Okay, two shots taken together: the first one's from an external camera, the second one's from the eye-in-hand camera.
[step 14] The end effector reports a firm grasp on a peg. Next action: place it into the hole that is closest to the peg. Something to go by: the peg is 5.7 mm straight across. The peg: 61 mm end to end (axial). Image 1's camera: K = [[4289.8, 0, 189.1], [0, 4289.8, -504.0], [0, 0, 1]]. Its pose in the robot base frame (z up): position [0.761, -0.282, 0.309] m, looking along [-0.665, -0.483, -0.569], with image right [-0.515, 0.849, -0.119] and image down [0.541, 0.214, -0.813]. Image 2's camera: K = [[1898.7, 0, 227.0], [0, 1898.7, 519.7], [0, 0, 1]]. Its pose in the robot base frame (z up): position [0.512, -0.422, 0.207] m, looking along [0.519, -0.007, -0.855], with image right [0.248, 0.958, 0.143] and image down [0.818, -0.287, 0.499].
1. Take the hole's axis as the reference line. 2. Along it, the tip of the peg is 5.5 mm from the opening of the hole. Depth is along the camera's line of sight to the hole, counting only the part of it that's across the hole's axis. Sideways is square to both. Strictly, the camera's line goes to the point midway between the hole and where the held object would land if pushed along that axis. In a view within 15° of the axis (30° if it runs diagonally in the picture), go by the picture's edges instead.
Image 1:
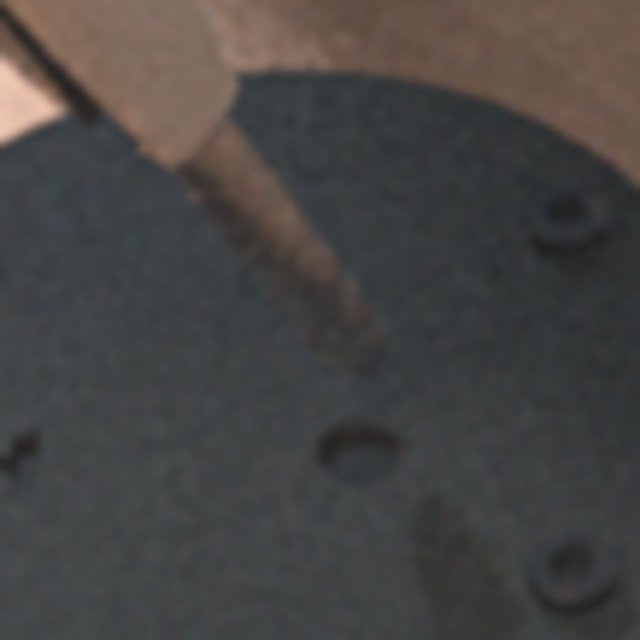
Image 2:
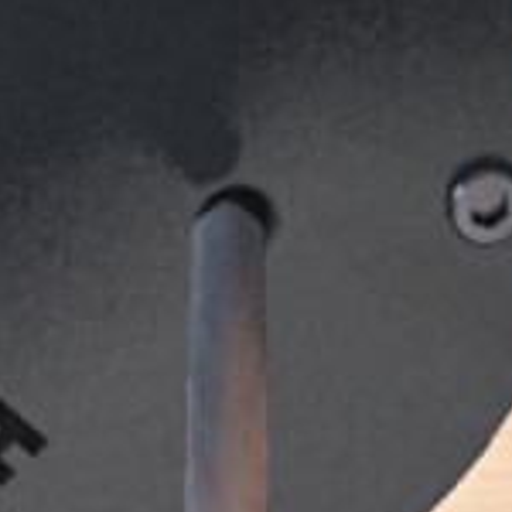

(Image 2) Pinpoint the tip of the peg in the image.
(227, 209)
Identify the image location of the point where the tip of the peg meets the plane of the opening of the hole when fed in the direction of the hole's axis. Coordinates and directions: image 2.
(217, 185)
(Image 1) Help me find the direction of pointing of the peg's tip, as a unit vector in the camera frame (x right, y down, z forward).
[0.43, 0.66, 0.62]
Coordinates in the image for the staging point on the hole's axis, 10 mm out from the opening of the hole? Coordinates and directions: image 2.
(256, 270)
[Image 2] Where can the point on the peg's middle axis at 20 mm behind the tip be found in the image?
(227, 386)
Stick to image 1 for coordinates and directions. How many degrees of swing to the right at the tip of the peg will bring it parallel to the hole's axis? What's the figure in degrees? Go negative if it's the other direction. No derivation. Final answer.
-19.5
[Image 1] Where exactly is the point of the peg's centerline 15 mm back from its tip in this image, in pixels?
(288, 257)
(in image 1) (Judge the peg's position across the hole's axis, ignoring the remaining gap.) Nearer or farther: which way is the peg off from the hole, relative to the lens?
Farther
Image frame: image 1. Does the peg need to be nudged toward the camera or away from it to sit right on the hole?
Toward it
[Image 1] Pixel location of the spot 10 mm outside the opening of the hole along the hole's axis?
(347, 360)
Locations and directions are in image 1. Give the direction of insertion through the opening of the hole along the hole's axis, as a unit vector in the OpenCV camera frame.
[0.12, 0.81, 0.57]
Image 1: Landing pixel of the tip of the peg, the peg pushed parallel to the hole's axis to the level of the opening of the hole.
(376, 413)
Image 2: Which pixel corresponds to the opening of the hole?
(237, 224)
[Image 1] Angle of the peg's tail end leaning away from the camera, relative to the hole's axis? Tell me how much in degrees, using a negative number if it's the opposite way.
-6.4
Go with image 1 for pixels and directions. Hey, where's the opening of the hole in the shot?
(360, 450)
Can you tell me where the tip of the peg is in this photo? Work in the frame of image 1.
(369, 364)
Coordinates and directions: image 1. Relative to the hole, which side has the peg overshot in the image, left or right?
Right
